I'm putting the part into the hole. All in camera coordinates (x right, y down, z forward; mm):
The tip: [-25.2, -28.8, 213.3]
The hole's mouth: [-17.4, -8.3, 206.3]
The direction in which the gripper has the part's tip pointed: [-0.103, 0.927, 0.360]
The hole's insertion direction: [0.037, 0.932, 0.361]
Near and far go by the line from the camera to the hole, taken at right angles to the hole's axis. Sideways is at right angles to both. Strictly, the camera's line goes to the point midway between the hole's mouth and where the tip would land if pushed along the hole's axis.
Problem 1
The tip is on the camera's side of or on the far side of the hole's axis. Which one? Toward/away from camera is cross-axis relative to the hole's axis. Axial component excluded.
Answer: Far side

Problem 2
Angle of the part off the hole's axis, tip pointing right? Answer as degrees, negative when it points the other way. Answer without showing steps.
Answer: -7.9

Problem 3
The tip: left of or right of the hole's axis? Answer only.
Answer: Left
